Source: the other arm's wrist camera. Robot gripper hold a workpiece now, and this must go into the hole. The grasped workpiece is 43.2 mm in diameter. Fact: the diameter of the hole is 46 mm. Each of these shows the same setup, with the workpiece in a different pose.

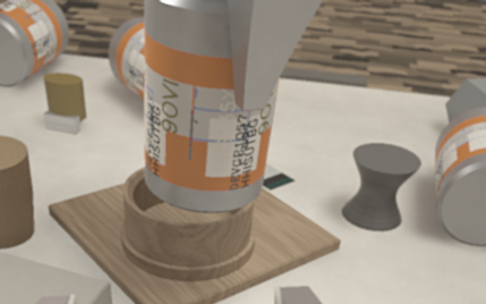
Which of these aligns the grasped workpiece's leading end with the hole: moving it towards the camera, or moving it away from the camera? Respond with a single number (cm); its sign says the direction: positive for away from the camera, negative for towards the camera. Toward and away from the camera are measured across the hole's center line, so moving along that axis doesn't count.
1.86

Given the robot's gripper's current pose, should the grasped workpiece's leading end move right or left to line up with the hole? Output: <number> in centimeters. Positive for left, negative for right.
0.55

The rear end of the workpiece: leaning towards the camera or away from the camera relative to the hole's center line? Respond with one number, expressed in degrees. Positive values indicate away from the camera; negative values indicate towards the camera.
-0.7

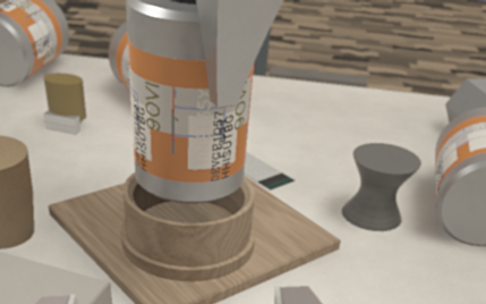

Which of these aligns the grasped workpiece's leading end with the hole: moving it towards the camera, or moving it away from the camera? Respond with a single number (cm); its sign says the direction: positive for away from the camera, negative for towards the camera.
0.00

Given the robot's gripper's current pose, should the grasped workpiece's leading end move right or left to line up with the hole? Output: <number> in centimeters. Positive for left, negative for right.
0.00

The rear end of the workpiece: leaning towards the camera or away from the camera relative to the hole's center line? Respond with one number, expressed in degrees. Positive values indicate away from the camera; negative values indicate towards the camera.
0.0

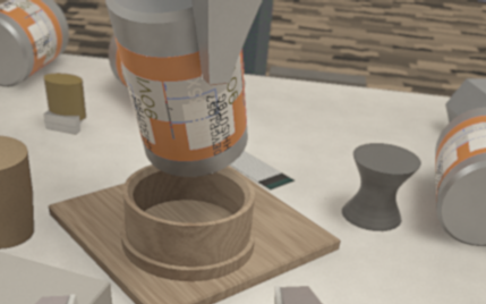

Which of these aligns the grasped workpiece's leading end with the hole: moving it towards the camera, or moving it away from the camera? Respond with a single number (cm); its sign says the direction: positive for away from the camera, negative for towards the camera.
-1.74

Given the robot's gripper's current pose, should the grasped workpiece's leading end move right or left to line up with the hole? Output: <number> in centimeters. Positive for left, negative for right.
0.25

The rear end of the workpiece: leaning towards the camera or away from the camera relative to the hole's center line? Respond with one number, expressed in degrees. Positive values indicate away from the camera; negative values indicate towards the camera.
-13.8

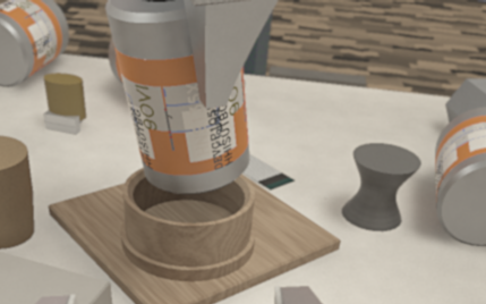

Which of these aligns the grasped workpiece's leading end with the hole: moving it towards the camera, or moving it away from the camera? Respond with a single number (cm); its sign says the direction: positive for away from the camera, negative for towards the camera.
-0.64

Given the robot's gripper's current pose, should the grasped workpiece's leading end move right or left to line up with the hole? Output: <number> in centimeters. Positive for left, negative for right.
0.31

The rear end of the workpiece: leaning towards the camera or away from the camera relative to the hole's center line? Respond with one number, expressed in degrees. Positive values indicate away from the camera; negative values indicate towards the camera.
-4.5

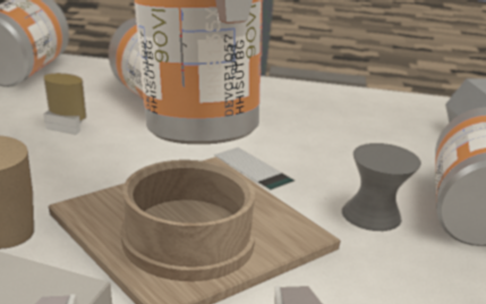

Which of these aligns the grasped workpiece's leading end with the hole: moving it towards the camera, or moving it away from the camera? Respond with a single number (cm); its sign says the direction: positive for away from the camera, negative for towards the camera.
-0.49

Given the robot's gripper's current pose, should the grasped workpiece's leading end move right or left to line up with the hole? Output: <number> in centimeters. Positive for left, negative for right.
0.48

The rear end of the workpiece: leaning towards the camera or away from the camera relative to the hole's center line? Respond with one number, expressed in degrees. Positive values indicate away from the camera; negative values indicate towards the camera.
7.4

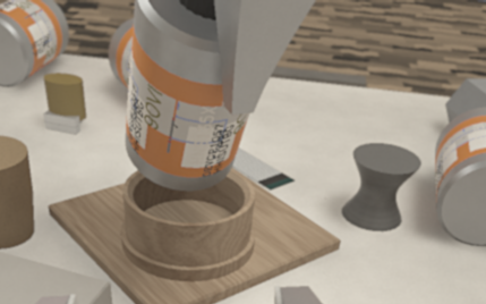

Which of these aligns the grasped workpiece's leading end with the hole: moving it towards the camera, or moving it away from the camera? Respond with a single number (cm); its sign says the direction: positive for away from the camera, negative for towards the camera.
-0.40

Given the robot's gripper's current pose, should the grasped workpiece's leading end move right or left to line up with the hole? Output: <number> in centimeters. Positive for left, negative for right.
-0.39

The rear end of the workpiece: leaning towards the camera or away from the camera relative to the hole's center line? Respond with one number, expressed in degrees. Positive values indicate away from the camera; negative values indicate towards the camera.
-21.6
